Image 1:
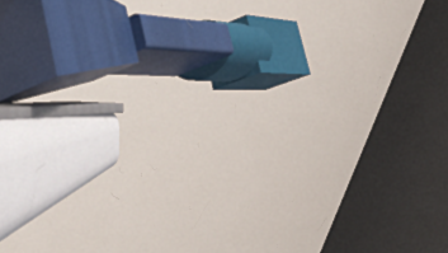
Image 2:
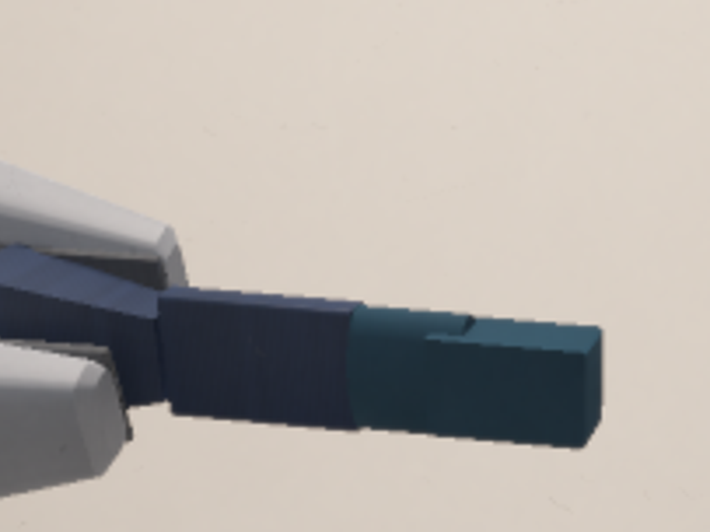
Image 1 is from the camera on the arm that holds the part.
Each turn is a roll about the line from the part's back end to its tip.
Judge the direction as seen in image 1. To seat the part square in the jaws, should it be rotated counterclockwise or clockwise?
clockwise

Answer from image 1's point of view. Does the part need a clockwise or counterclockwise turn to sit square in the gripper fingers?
clockwise

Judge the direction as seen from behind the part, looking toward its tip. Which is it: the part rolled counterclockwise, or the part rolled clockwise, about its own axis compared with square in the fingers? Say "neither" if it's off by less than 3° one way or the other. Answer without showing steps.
counterclockwise
